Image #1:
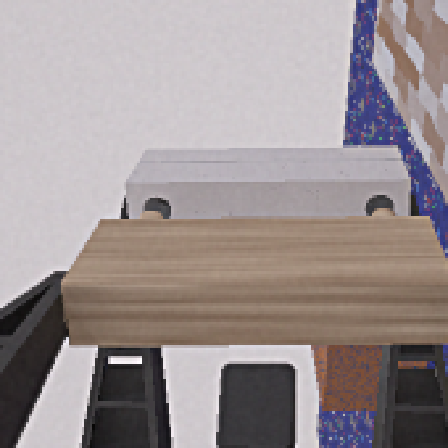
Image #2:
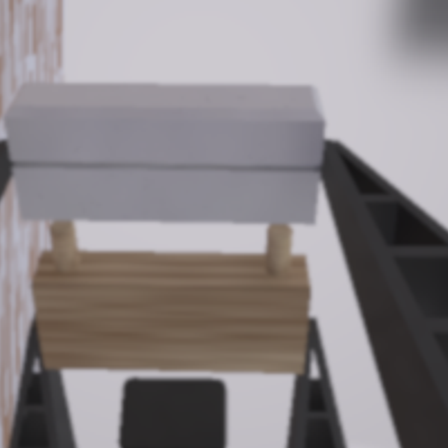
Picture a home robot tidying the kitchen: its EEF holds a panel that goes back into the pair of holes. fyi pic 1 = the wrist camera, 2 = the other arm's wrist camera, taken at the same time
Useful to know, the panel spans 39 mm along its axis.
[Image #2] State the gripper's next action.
It's lined up and straight, so push it straight in.
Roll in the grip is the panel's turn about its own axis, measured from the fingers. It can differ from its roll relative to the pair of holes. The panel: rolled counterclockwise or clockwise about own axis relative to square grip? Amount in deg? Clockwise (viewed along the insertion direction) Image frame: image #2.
0 degrees
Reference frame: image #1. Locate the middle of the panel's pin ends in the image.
(267, 220)
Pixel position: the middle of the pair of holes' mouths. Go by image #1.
(268, 209)
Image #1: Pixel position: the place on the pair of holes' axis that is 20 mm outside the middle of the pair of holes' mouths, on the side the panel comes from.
(264, 249)
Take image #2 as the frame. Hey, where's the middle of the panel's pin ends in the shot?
(170, 226)
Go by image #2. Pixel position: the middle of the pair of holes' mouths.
(169, 202)
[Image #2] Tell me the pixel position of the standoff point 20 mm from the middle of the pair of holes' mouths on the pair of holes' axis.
(172, 275)
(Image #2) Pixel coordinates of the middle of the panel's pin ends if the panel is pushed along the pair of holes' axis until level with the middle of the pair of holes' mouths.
(169, 202)
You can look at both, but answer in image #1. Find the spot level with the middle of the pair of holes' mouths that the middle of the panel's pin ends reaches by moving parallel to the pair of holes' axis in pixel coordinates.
(268, 209)
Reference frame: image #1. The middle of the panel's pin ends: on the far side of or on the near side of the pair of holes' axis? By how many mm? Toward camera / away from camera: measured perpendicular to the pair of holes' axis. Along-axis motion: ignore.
0.0 mm
